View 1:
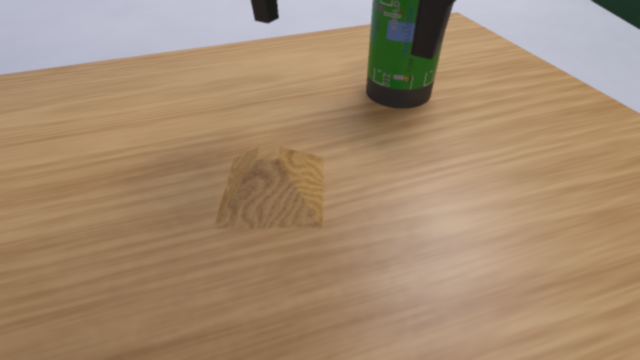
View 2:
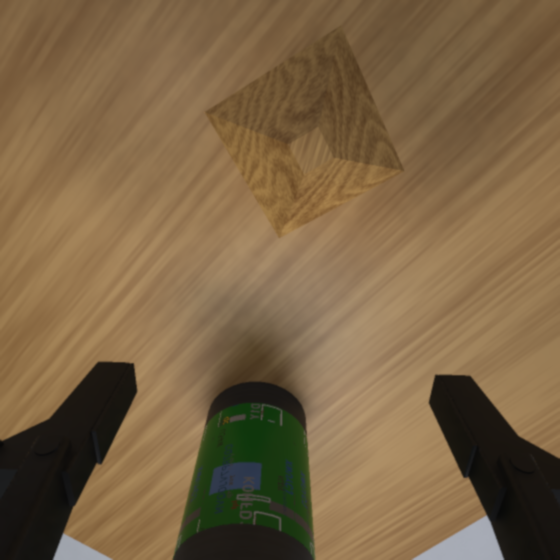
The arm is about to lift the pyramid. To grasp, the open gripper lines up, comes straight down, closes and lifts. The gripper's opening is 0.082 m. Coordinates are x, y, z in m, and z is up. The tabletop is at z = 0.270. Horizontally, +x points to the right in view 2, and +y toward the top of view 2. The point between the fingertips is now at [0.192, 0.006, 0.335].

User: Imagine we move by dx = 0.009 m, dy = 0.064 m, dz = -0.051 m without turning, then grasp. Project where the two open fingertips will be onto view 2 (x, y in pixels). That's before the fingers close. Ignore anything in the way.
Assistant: [186, 121] and [436, 131]

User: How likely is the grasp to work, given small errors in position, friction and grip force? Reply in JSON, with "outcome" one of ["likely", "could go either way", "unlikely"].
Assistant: {"outcome": "unlikely"}

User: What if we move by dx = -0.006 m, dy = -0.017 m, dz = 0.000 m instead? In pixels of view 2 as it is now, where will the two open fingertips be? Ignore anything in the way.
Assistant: [122, 424] and [401, 435]

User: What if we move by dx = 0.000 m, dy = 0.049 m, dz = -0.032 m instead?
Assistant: [148, 176] and [421, 187]

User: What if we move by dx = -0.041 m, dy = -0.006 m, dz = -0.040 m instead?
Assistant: [63, 323] and [284, 332]

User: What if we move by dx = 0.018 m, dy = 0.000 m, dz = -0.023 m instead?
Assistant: [214, 334] and [465, 344]

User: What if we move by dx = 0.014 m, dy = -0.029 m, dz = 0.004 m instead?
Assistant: [191, 465] and [467, 475]
